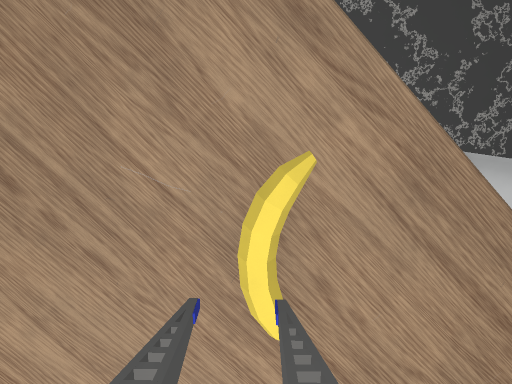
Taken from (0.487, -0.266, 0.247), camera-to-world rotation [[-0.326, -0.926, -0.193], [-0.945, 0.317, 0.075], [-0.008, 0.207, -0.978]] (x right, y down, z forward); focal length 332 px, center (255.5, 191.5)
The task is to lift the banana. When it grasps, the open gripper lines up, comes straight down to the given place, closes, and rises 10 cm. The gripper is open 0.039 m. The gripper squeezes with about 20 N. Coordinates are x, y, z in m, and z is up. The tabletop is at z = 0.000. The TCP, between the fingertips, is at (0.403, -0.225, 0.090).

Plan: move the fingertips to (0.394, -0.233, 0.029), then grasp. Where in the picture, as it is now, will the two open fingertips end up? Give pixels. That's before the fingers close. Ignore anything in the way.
(229, 264) and (285, 265)

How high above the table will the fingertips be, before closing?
0.029 m

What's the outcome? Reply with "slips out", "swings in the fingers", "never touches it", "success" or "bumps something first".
never touches it

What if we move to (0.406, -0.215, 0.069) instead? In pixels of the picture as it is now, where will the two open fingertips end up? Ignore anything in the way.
(188, 283) and (255, 284)

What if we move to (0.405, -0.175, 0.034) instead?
(145, 278) and (201, 278)
